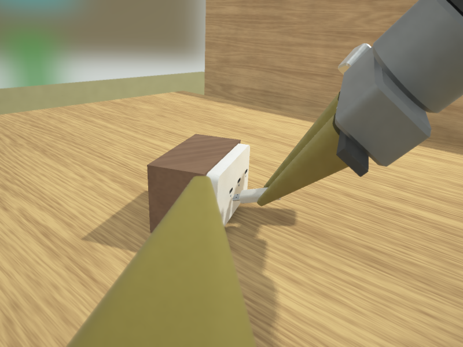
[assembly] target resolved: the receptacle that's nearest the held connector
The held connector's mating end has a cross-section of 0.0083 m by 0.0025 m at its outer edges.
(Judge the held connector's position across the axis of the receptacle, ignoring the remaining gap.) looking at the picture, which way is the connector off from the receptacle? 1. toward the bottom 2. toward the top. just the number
1

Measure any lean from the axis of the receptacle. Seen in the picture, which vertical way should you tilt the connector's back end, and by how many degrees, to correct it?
Down, 15°

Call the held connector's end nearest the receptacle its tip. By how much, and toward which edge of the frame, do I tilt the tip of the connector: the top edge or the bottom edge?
15° toward the top edge

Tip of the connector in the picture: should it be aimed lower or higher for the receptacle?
higher
